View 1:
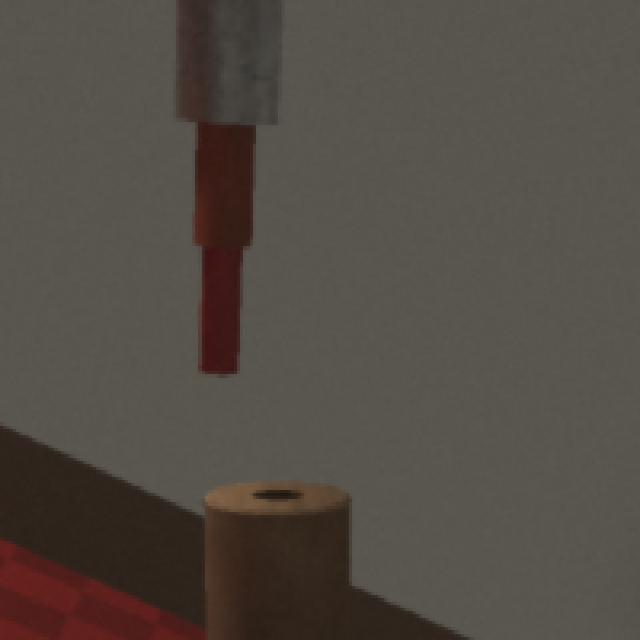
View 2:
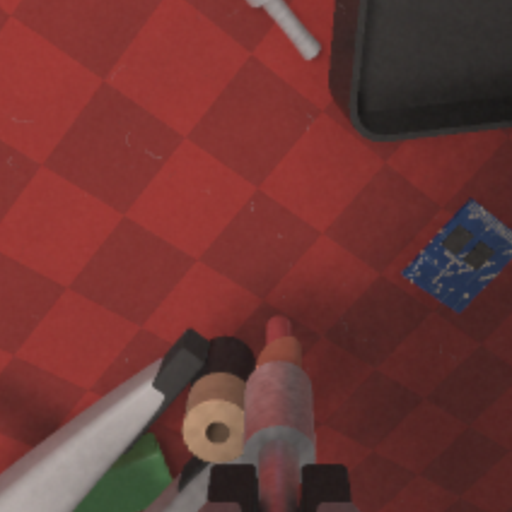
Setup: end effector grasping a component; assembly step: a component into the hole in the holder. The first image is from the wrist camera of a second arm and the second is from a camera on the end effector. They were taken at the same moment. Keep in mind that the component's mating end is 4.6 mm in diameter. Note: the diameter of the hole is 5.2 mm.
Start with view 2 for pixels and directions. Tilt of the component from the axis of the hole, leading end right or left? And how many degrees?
0°

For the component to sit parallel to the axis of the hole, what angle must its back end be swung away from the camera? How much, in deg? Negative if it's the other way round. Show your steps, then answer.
If it were straight, the component would be seen about 20° from end-on
It's seen about 24° from end-on
Its back end leans 24 - 20 = 4° farther from the camera, so its leading end points closer to the camera
Final answer: -4

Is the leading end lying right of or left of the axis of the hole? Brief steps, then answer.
Leading end at x=278, y=326, hole at x=217, y=432
Gap along the axis ≈ 8.4 mm
Pushed straight in, it lands at x=278, y=311
Its miss has a component of 52.7 px right
Scale that way ≈ 4.96 px/mm
Offset = 52.7 / 4.96 = 10.6 mm
Final answer: Right

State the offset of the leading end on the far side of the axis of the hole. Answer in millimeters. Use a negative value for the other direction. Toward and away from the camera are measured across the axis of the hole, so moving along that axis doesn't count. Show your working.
View 2: leading end at x=278, y=326, hole at x=217, y=432
View 1: leading end at x=218, y=371, hole at x=277, y=495
Let g be the gap along the axis, d the offset away from view 2's camera, and s the offset to the right in view 2
s ≈ 10.6 mm
In view 2 it looks -21.4 mm out along the axis: 0.43 g + 0.9 d - 0.05 s = -21.4
In view 1 it looks 14.0 mm out along the axis: 0.98 g - 0.17 d + 0.12 s = 14.0
Solving: g = 8.3 mm, d = -27.1 mm
Final answer: -27.1
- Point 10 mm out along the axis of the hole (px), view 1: x=277, y=392
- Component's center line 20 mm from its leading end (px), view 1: x=224, y=186
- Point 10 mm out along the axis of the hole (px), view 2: x=215, y=454
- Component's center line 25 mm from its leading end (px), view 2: x=278, y=386
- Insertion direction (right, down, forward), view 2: [0.02, -0.49, 0.87]
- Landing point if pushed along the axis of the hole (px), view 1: x=219, y=444

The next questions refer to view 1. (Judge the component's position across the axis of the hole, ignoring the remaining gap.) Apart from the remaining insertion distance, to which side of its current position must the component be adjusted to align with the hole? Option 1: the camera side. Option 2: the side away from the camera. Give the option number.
1

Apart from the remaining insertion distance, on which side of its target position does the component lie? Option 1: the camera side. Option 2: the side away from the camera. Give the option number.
2

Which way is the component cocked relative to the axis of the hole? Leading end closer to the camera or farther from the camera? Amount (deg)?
3° farther

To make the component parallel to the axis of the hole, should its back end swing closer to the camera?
No
